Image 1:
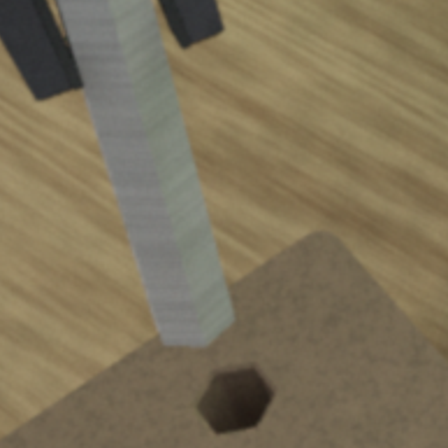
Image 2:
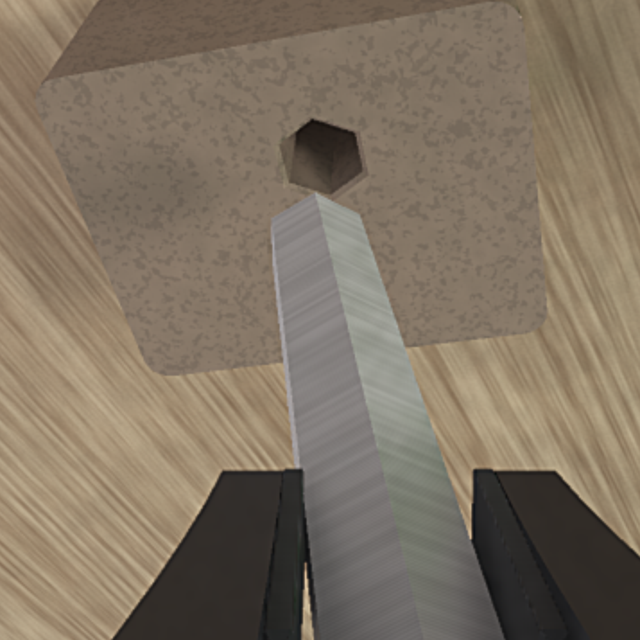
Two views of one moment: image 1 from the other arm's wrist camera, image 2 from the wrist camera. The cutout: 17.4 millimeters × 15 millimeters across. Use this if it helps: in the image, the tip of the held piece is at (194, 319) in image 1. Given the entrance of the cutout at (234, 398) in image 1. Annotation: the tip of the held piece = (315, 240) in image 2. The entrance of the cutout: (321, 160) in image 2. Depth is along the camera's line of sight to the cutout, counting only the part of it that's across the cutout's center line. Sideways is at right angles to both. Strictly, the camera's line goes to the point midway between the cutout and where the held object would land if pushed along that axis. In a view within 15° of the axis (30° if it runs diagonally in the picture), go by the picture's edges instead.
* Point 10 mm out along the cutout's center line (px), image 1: (221, 377)
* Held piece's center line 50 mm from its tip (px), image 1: (139, 128)
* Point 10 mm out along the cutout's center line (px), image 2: (318, 187)
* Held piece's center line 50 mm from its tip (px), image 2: (354, 417)
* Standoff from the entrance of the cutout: 30.2 mm
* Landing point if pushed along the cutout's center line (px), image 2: (324, 149)
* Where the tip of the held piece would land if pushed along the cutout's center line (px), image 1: (233, 388)
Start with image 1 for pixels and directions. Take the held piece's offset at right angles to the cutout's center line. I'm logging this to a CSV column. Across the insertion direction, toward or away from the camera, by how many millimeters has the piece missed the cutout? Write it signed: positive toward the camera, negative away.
-2.4
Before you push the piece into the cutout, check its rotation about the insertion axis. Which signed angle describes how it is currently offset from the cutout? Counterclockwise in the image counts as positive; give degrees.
-11°
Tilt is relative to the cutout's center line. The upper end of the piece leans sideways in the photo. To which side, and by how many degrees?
Right, 9°
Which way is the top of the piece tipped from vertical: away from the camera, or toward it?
away
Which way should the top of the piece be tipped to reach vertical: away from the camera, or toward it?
toward
